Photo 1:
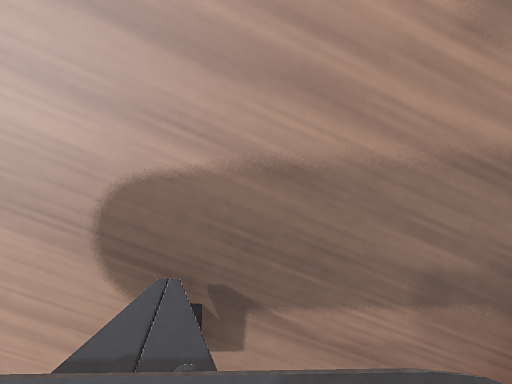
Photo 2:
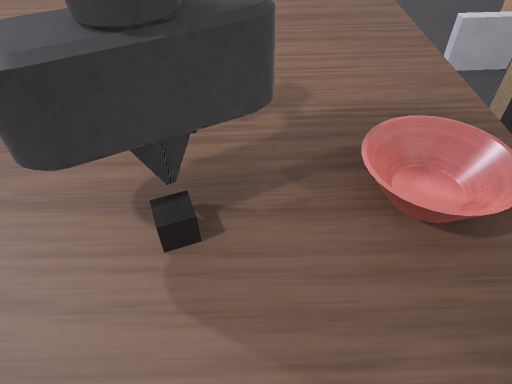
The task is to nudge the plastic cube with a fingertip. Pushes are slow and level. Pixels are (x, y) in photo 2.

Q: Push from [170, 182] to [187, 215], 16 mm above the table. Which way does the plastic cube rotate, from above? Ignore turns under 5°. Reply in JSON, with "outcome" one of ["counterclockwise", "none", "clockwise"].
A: {"outcome": "clockwise"}
